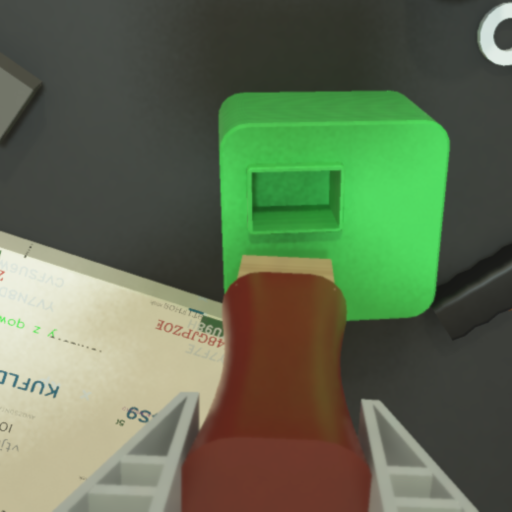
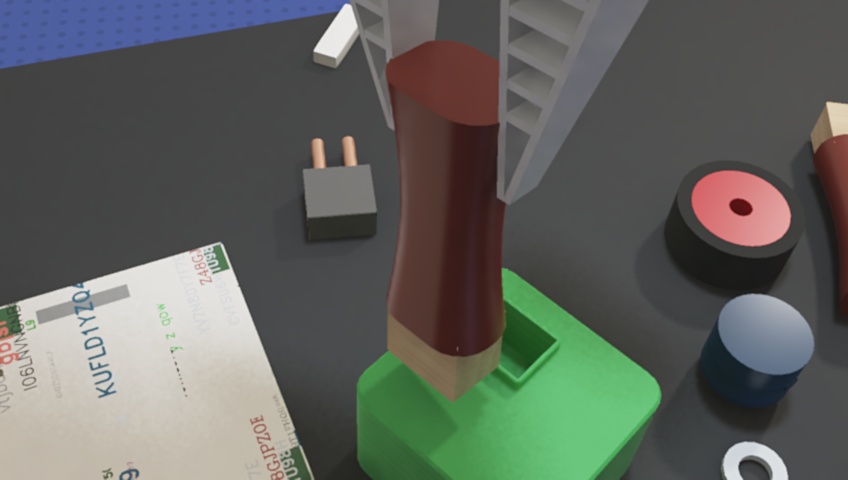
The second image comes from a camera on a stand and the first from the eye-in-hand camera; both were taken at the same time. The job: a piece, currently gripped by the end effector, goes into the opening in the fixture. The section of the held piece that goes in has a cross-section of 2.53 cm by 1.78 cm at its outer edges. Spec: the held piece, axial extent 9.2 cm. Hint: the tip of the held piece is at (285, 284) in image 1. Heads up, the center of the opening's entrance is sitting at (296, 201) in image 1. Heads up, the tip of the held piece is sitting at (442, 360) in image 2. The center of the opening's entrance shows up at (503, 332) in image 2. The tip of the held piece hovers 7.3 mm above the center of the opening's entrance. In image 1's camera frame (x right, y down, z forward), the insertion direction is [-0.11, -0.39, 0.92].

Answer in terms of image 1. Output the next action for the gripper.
Tilt the piece's back end 5.2° right and 6.4° away from the camera, pivoting on its tip. Twist it 2.5° counterclockwise, as seen from its back end. Move the piece 9 mm right and 21 mm toward the camera. Then push it straight in.

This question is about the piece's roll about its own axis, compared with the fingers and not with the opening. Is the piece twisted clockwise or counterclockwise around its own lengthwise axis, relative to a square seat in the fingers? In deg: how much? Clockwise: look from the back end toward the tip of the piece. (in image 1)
0.0°
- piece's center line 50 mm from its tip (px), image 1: (281, 371)
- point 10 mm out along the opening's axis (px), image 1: (300, 213)
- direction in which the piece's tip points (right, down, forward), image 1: [0.00, -0.31, 0.95]
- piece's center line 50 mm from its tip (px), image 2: (450, 226)
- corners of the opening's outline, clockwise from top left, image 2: (450, 325), (490, 289), (557, 340), (517, 379)
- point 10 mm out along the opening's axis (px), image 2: (507, 313)
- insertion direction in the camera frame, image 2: [-0.05, 0.62, 0.78]
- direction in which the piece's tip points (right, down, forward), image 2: [-0.03, 0.73, 0.69]
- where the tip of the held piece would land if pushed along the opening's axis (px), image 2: (441, 373)
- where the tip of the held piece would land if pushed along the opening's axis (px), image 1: (283, 273)

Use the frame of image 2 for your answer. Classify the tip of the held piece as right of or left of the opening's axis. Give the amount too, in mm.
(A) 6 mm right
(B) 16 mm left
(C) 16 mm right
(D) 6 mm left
B

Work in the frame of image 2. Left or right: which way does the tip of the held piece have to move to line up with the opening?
right

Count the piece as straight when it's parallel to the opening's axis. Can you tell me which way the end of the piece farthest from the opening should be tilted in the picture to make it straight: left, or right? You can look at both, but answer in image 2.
Right

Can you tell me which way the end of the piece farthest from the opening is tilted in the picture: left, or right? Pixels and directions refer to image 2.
Left
